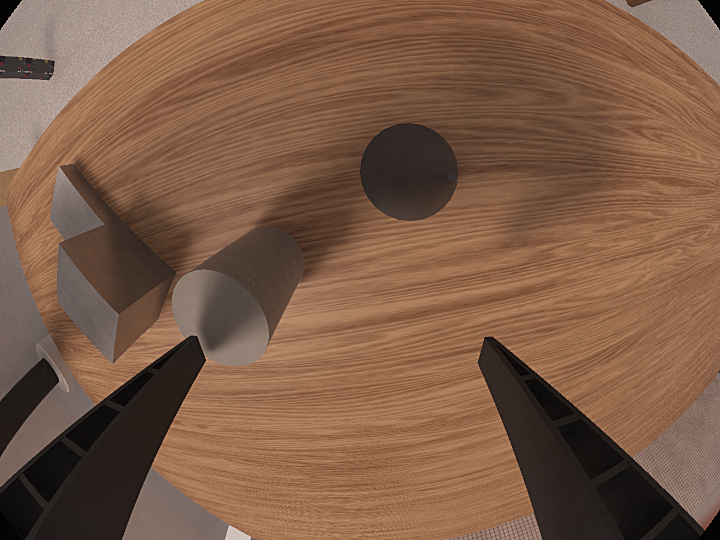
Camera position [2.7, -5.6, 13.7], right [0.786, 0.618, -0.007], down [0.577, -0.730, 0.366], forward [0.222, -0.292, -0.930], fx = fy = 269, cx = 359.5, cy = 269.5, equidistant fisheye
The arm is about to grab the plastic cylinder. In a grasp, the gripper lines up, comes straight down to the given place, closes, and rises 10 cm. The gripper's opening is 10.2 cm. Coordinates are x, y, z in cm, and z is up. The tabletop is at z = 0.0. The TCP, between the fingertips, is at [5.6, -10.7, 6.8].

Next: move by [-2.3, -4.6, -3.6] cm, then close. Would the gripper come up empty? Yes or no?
Yes

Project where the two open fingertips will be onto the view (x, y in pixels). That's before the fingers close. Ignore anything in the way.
[176, 333] and [350, 343]

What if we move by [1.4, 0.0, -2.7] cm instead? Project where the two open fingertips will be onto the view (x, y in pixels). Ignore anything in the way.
[255, 330] and [477, 327]

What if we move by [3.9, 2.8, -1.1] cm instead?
[328, 344] and [560, 328]

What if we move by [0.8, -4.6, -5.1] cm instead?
[229, 349] and [395, 353]

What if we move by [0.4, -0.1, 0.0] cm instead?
[210, 356] and [485, 356]
